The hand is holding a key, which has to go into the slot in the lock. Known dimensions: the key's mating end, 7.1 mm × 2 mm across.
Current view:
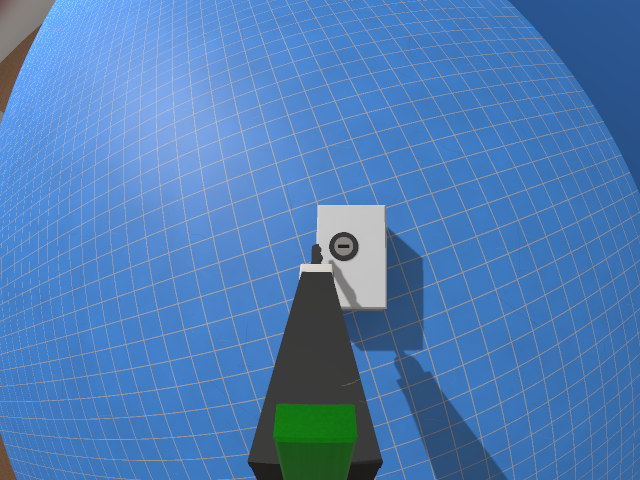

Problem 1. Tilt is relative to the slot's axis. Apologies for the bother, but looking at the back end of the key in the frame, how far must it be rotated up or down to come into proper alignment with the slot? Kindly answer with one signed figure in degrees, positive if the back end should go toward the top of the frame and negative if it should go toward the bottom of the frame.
+40°

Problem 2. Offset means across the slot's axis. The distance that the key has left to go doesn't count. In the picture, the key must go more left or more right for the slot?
More right

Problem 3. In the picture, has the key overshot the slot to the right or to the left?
It has overshot to the left.

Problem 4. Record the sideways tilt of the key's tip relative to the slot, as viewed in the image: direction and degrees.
Left, 4°
